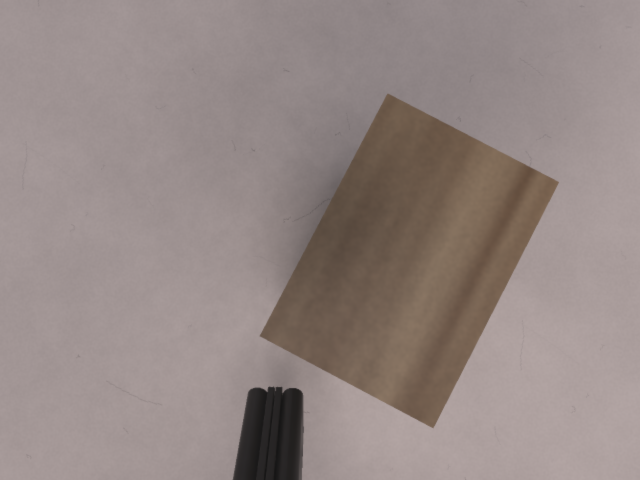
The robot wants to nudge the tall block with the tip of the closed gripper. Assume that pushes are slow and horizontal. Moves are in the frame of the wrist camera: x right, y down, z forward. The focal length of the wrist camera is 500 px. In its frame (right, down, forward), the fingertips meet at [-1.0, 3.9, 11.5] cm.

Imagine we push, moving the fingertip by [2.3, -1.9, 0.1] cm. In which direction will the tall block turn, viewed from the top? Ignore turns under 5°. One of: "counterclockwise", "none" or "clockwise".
counterclockwise
